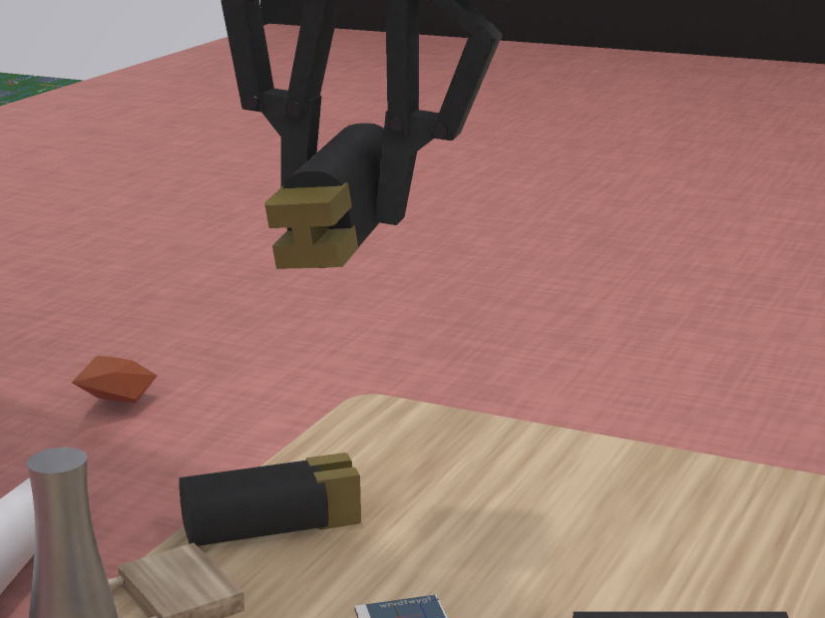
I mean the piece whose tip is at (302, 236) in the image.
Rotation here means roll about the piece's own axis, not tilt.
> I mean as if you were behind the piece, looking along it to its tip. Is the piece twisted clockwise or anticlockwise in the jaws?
Clockwise
